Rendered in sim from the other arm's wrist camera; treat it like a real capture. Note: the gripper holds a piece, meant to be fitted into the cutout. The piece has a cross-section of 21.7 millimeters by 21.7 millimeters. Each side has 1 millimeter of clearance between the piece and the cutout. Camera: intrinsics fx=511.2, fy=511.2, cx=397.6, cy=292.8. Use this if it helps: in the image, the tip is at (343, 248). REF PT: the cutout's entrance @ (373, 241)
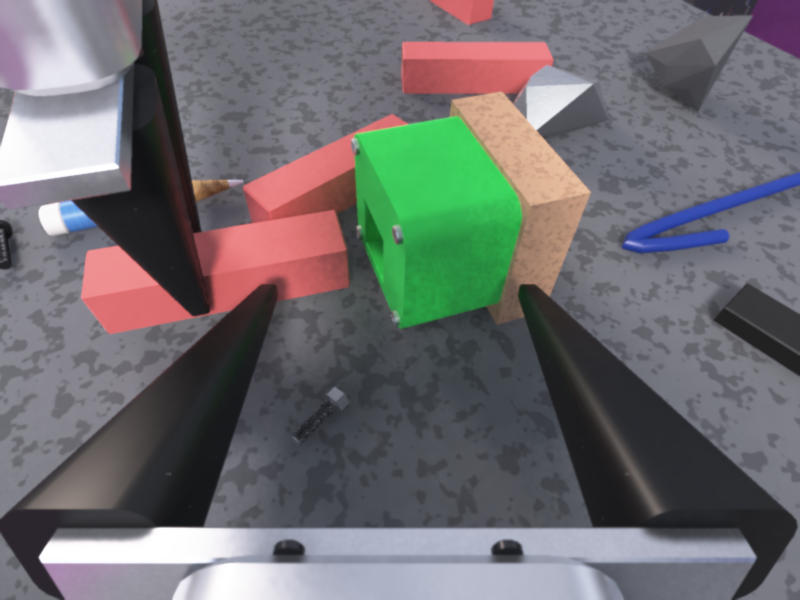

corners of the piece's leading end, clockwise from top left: (336, 212), (347, 249), (350, 284), (339, 247)
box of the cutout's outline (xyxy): [364, 199, 382, 282]
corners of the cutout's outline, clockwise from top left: (364, 199), (382, 240), (382, 282), (366, 242)
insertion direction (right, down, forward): [0.95, -0.24, 0.22]
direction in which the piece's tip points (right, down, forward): [0.96, -0.19, 0.18]
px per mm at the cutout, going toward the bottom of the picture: 2.5
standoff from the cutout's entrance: 12.4 mm
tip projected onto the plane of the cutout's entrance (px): (373, 241)
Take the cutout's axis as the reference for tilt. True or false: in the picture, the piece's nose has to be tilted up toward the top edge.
True
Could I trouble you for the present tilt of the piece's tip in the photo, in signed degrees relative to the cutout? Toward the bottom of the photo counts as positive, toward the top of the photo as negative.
+2°
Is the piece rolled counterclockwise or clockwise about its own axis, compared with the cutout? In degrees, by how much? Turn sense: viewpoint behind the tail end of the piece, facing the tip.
2° clockwise
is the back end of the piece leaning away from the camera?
yes
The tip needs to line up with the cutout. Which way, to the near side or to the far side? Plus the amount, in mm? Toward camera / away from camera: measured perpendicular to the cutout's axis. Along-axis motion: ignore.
0.1 mm to the near side
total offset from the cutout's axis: 0.1 mm
